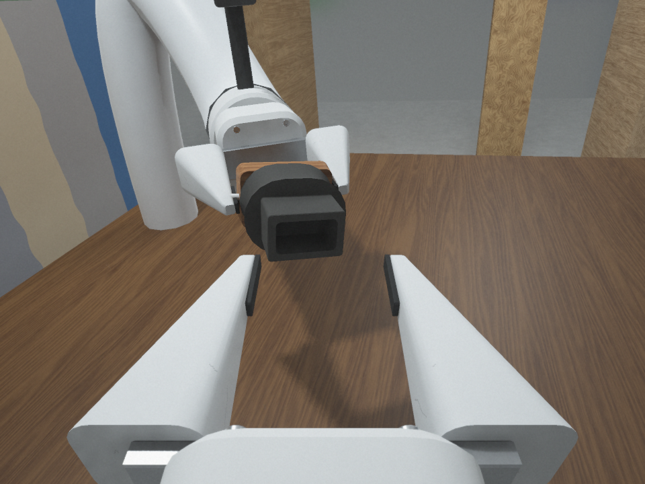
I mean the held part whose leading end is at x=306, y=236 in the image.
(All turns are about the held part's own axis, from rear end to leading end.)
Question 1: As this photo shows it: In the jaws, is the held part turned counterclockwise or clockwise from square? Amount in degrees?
8 deg clockwise

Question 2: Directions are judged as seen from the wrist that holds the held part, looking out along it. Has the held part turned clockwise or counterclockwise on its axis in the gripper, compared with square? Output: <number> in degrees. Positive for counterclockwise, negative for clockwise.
8

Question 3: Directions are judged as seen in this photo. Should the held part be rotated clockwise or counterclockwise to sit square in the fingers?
Counterclockwise

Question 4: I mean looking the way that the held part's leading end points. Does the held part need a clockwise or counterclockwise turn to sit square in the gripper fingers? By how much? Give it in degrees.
8 deg clockwise
